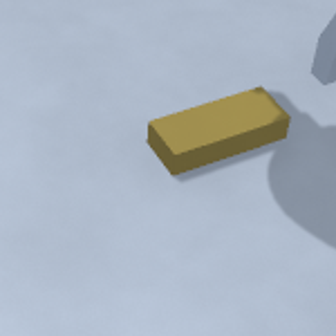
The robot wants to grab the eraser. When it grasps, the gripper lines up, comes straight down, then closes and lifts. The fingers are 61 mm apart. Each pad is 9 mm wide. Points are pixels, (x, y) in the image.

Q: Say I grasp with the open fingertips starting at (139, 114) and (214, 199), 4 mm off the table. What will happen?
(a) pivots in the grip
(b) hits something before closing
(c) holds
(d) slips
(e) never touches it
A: c
